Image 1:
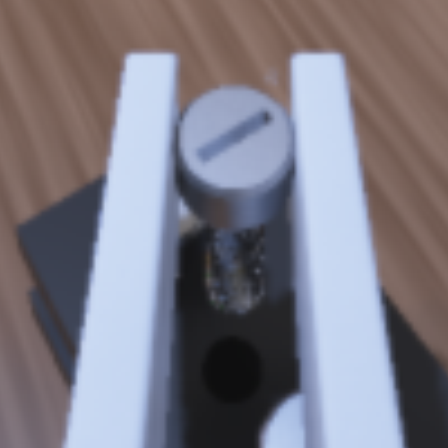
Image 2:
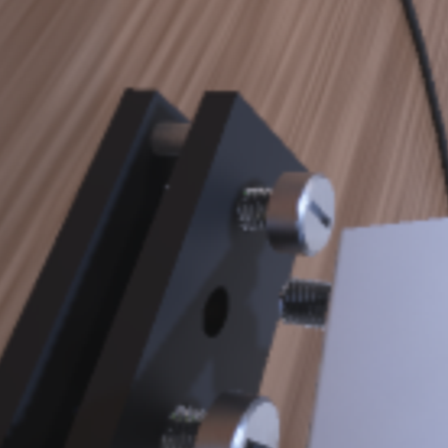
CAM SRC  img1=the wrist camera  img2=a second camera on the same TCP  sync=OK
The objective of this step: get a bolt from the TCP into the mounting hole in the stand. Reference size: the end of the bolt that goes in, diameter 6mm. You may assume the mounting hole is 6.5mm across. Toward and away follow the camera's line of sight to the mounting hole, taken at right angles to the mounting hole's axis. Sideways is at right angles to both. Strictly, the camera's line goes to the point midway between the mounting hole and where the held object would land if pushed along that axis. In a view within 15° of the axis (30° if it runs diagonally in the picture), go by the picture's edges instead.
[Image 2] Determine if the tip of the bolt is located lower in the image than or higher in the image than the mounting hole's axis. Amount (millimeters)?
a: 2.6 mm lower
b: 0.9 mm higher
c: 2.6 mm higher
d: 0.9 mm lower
c
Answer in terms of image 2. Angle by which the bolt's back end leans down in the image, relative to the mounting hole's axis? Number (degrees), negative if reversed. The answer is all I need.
0
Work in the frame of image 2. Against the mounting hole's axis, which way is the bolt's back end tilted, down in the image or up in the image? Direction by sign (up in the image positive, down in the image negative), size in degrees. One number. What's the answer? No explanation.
0
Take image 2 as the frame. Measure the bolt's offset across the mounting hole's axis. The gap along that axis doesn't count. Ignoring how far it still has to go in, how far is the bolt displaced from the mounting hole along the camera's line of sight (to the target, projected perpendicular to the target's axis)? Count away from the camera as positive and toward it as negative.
+3.0 mm
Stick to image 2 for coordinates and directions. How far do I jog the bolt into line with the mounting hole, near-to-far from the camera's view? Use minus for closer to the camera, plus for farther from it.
-3.0 mm
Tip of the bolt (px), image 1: [234, 285]
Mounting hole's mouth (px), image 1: [232, 369]
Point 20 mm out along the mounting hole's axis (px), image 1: [232, 268]
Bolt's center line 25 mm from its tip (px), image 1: [234, 143]
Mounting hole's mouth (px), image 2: [216, 311]
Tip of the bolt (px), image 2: [288, 300]
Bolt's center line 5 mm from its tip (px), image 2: [320, 304]
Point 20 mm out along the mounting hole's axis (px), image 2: [348, 330]
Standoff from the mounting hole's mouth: 9.1 mm
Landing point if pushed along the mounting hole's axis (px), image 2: [231, 293]
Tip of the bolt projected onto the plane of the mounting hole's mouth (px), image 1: [234, 329]
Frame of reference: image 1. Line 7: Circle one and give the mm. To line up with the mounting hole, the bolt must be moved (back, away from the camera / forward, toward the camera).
Forward, toward the camera, 4.0 mm
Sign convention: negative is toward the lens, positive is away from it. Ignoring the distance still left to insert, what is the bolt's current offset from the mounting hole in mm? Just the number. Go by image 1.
4.0
